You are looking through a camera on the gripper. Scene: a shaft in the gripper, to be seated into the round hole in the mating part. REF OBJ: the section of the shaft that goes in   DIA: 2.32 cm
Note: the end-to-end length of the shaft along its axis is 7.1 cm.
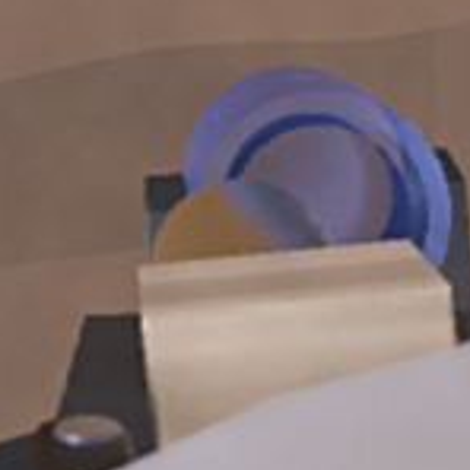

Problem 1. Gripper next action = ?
Move the shaft 0.011 m to the right and 0.005 m toward the top of the picture. Then slide it straight in.
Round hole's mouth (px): (323, 217)
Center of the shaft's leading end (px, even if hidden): (239, 265)
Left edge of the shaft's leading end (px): (165, 265)
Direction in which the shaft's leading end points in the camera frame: [0.01, -0.04, 1.00]
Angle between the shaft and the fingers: 0 degrees
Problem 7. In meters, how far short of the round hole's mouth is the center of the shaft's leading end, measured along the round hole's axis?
Unclear from nearly end-on: probably 0.000 to 0.017 m. A side view would help.
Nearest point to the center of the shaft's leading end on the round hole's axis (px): (327, 223)
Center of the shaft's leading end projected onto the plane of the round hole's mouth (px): (236, 258)
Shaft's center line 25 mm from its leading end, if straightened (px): (258, 315)
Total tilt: 0 degrees
